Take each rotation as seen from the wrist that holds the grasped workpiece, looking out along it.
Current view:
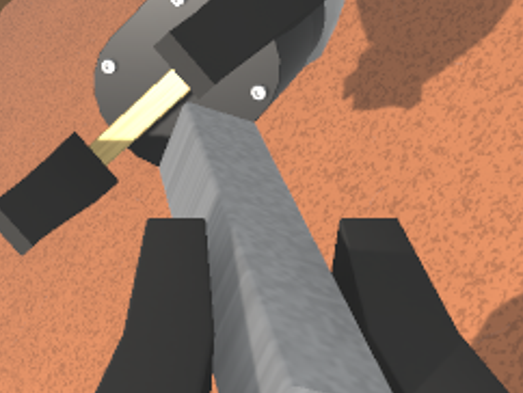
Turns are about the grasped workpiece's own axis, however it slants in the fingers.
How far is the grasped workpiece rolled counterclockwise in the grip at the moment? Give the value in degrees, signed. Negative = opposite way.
-20
